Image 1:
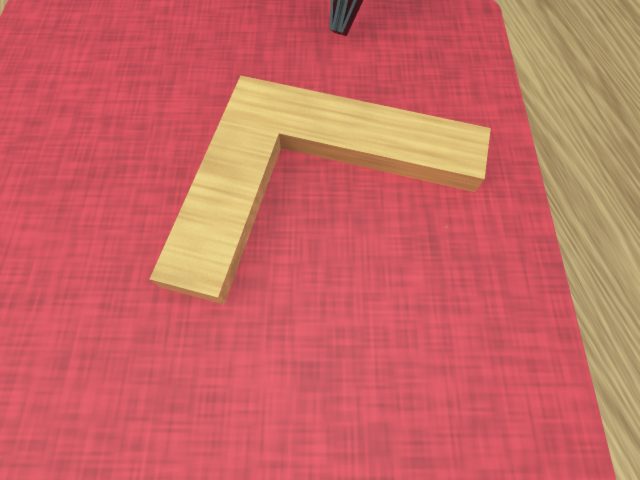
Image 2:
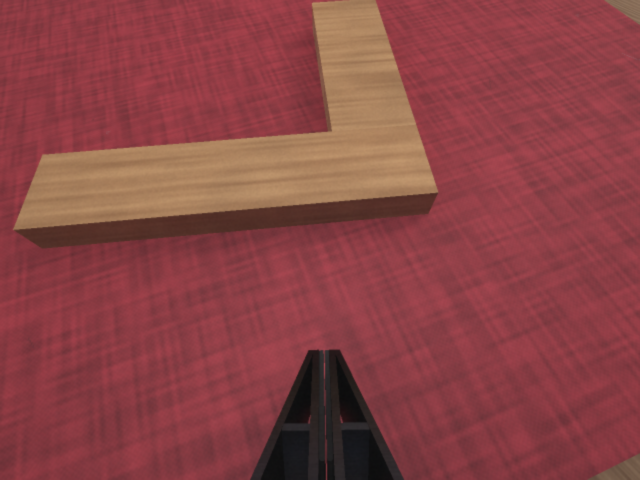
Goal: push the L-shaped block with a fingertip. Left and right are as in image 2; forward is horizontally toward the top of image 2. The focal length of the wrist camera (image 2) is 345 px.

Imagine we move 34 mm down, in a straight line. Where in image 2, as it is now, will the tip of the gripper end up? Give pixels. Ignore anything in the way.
[324, 387]

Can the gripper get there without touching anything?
No
